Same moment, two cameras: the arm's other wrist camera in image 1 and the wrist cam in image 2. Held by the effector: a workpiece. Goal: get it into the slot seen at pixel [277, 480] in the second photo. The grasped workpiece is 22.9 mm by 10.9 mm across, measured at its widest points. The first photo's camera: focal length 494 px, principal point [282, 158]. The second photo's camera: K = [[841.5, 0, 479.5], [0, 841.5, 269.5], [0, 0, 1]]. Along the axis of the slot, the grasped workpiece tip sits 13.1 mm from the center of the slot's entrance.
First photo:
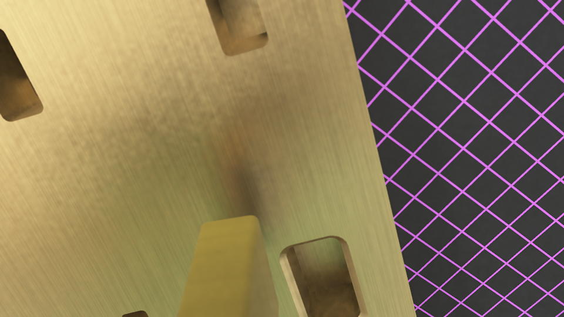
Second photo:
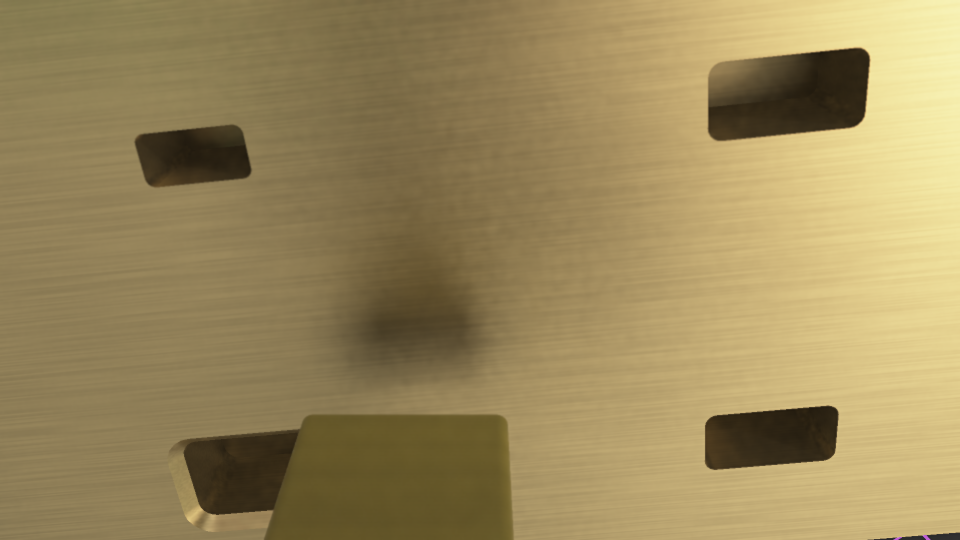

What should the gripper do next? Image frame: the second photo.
Roll the workpiece 6° counterclockwise, as seen from its rear end. Move the workpiece 14.6 mm left and 19.0 mm to the far side. Then guide it straight in.

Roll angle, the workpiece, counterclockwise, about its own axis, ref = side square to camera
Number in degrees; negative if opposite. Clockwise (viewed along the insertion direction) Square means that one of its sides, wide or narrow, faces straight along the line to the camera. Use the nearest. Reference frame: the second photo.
8
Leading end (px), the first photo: [241, 267]
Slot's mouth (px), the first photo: [325, 288]
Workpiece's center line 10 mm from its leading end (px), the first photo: [237, 303]
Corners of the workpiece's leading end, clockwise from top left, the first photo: [199, 222], [257, 213], [280, 308], [227, 316]
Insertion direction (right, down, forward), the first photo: [0.00, -0.42, 0.91]
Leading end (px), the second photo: [406, 452]
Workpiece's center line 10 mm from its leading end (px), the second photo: [398, 512]
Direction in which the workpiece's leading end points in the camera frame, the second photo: [0.00, -0.42, 0.91]
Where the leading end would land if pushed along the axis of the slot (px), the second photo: [414, 389]
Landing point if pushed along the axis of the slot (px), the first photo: [246, 230]
